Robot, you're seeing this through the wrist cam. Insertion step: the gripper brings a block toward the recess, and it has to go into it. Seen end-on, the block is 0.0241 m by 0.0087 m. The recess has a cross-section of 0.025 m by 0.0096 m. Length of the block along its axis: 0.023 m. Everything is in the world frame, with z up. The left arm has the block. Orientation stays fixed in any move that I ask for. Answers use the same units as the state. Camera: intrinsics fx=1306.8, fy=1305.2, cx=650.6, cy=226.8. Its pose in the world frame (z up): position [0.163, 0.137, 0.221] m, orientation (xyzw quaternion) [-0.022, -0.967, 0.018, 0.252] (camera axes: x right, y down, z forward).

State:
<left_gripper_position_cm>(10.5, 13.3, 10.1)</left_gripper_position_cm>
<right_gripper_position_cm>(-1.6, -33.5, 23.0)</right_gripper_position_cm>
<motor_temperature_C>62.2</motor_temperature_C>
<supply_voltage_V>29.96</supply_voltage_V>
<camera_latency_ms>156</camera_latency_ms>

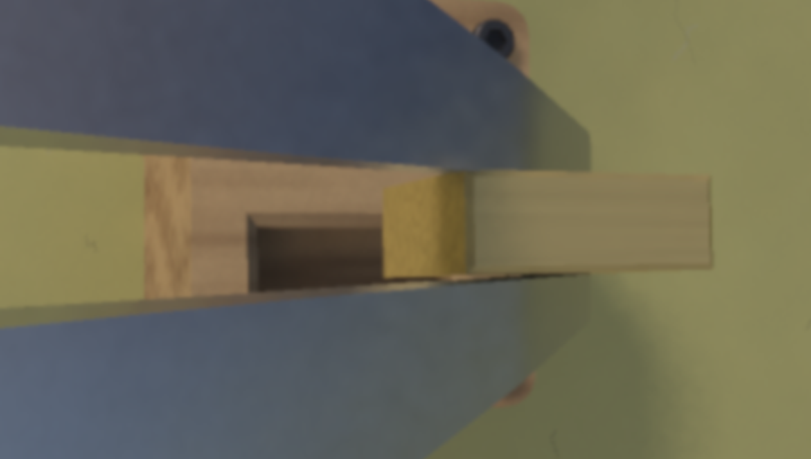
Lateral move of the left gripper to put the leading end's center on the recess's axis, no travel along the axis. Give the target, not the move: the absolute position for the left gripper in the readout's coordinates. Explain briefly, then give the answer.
Now at (10.5, 13.3, 10.1)
Move by (0.3, 0.2, 0.0)
x: 10.5 + 0.3 = 10.8
y: 13.3 + 0.2 = 13.5
z: 10.1 + 0.0 = 10.1
Final answer: (10.8, 13.5, 10.1)
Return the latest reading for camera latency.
156 ms
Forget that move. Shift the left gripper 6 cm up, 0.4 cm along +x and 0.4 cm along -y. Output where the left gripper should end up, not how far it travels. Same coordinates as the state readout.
(10.9, 12.9, 16.1)
